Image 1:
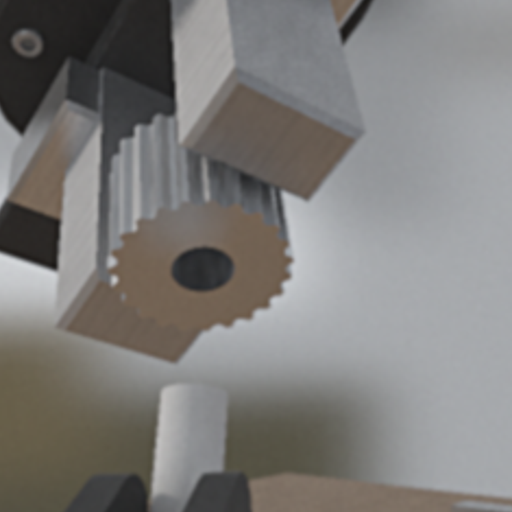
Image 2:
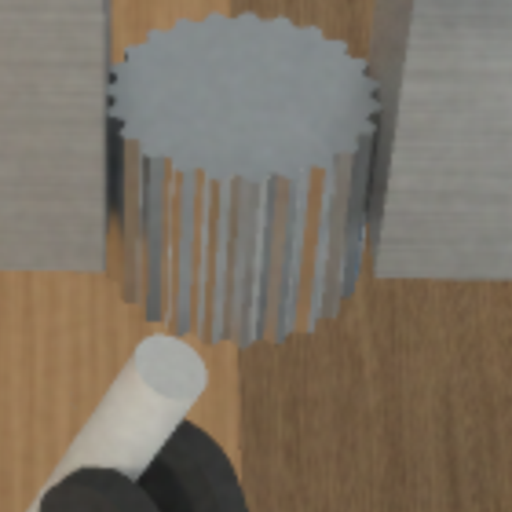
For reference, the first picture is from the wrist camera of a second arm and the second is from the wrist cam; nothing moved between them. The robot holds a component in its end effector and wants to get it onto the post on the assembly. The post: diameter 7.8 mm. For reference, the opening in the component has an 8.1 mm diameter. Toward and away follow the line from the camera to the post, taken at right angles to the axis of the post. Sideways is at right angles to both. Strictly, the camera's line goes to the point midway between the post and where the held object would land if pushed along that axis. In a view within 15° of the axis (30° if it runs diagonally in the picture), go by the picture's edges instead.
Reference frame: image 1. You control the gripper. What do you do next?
Swing the component's back end 6 deg to the right and 22 deg toward the viewer, pivoting on its leading end. Shift the component 1.2 mm toward the viewer. Then slide it straight on.
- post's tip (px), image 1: [195, 393]
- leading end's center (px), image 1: [203, 269]
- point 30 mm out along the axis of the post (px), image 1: [212, 175]
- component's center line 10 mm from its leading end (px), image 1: [199, 218]
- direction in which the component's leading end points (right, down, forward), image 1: [0.19, 0.70, -0.69]
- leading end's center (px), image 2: [232, 256]
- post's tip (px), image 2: [170, 367]
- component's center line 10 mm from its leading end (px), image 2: [237, 173]
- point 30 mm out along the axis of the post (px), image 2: [309, 170]
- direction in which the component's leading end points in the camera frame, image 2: [0.00, 0.73, 0.68]
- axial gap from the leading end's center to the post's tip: 16.9 mm
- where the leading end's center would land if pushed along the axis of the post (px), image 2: [159, 361]
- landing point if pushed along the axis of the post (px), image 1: [192, 396]
